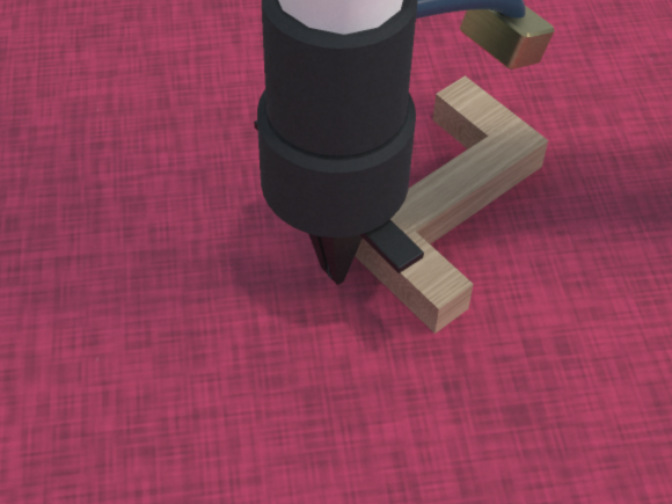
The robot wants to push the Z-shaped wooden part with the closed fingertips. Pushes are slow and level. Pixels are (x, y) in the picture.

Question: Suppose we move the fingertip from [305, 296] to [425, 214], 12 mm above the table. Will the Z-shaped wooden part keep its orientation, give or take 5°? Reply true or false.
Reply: true
